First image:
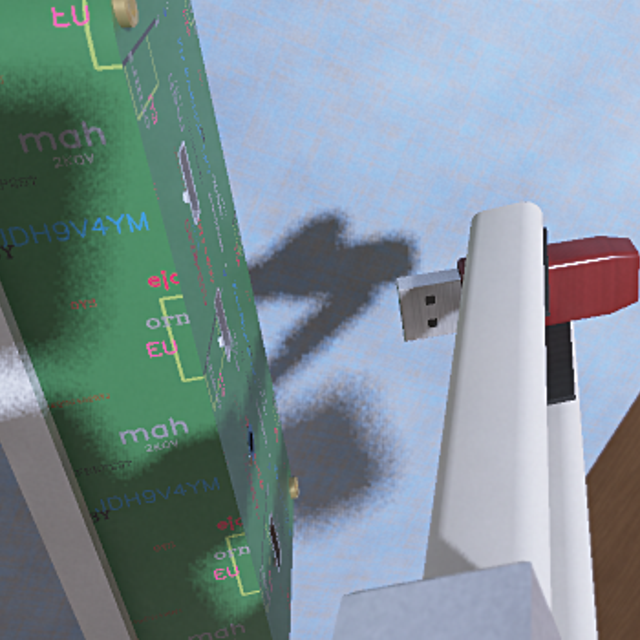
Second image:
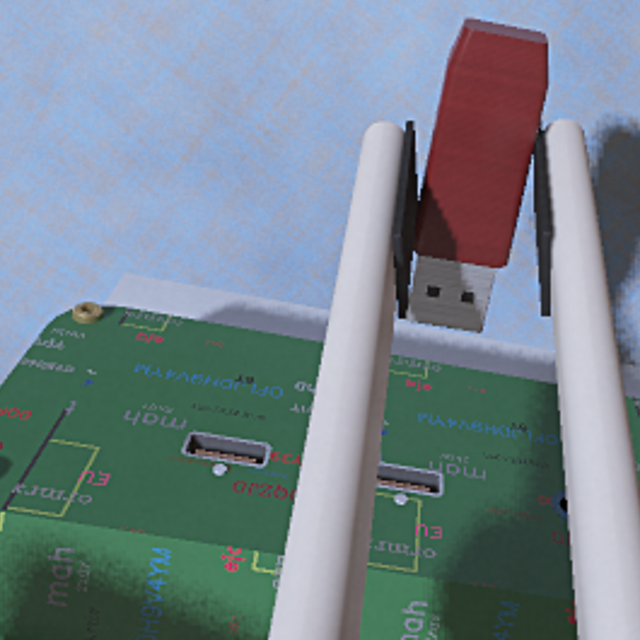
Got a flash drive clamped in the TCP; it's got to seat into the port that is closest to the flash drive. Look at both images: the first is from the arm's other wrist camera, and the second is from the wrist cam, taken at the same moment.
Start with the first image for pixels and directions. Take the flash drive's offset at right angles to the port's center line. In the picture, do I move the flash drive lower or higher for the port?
Move it higher in the picture.
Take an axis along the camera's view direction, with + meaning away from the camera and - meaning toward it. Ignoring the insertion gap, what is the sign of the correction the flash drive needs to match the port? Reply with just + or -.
+
